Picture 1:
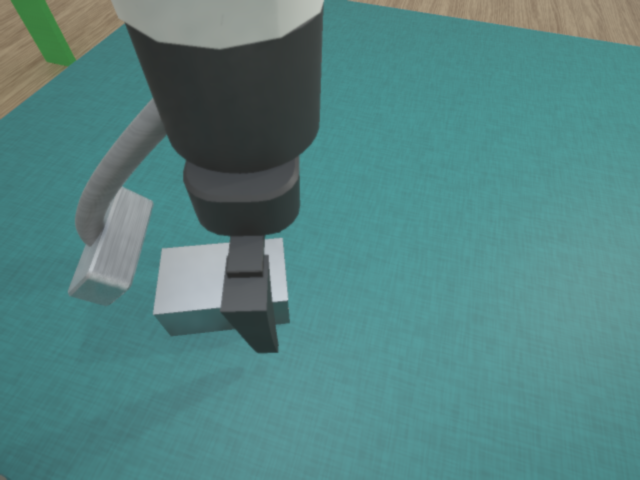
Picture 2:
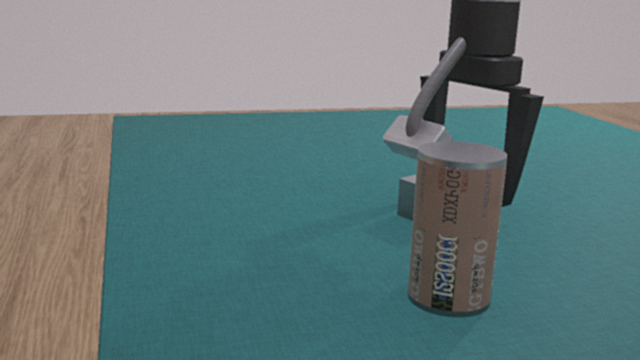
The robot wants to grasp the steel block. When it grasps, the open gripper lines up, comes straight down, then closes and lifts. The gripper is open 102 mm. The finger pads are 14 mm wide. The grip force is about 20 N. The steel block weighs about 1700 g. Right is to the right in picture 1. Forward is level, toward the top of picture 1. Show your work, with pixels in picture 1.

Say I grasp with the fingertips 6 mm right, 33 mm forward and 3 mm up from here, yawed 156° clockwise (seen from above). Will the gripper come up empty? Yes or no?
Open fingertips: (259, 207) and (307, 297)
Their height above the table: 21 mm
Way in: clear.
The fingers overlap it by 20 mm from their tips.
They meet a corner or a slope.
That's too steep for friction to hold.
Answer: Yes
